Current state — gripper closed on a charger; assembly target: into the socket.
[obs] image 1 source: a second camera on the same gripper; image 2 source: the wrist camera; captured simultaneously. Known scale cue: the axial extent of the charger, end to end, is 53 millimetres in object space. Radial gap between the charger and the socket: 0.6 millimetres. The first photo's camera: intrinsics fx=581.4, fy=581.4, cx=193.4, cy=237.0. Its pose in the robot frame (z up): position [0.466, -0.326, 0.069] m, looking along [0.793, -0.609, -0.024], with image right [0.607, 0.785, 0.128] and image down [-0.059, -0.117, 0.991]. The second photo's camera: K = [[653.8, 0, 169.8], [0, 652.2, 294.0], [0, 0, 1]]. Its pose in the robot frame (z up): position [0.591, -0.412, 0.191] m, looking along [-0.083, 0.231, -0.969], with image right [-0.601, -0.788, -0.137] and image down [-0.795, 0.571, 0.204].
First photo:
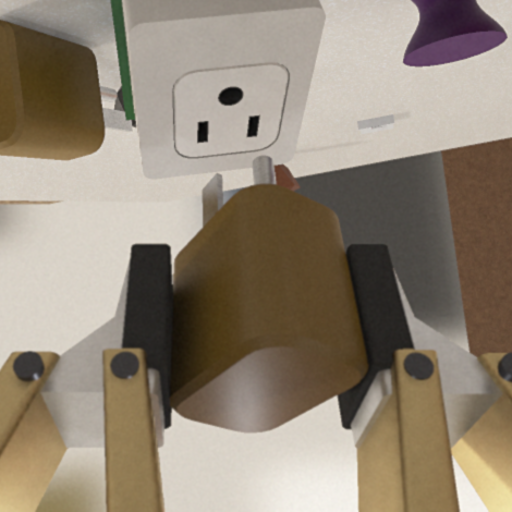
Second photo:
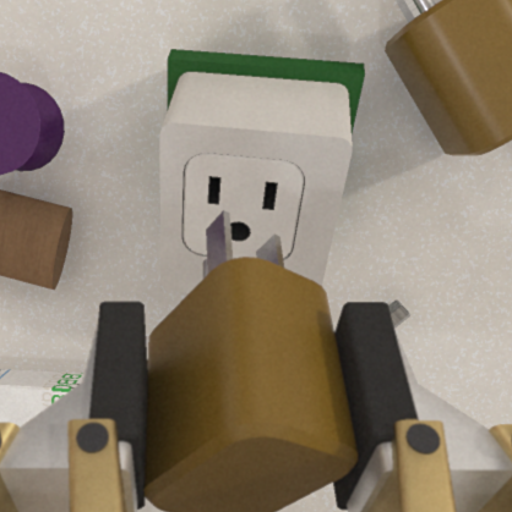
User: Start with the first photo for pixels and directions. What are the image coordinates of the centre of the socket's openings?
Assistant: (229, 114)
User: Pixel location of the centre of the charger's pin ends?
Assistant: (247, 177)
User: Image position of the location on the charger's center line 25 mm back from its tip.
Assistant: (254, 264)
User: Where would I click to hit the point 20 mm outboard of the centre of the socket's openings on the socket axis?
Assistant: (246, 179)
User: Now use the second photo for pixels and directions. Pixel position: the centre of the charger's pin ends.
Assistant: (228, 246)
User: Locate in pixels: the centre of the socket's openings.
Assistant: (240, 211)
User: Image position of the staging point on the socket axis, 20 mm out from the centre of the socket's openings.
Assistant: (231, 266)
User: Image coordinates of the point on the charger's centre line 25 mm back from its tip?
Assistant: (235, 343)
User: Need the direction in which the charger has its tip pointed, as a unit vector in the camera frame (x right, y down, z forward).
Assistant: [0.01, -0.77, 0.64]
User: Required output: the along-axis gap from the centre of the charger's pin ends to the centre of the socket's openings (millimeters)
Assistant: 17.2 mm
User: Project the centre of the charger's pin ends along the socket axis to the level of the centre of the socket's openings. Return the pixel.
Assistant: (236, 199)
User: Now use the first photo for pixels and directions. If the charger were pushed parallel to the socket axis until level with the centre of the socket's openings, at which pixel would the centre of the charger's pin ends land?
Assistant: (233, 123)
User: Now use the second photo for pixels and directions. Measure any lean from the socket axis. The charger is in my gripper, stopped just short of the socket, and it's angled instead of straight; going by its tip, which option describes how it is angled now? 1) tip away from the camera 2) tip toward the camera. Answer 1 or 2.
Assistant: 2
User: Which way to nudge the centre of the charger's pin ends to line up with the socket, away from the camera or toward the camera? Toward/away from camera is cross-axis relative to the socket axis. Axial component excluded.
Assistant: away
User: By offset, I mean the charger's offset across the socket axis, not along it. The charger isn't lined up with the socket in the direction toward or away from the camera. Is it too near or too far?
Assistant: Too near
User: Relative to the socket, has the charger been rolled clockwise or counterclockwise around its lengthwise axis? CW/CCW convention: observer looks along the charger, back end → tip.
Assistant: clockwise
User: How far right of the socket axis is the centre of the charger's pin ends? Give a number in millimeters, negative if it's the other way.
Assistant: -1.3
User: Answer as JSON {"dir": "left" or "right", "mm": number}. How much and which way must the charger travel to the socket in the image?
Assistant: {"dir": "right", "mm": 1.3}
